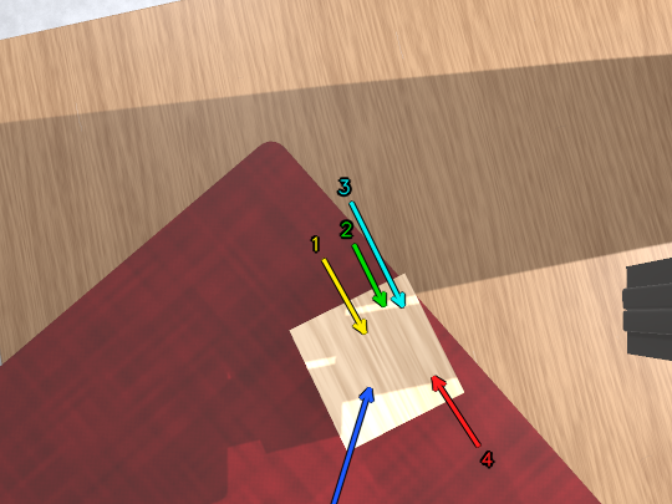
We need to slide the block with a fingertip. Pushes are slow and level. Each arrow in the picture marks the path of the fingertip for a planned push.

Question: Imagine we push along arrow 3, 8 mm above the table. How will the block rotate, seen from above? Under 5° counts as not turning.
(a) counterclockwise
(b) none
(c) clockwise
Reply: c
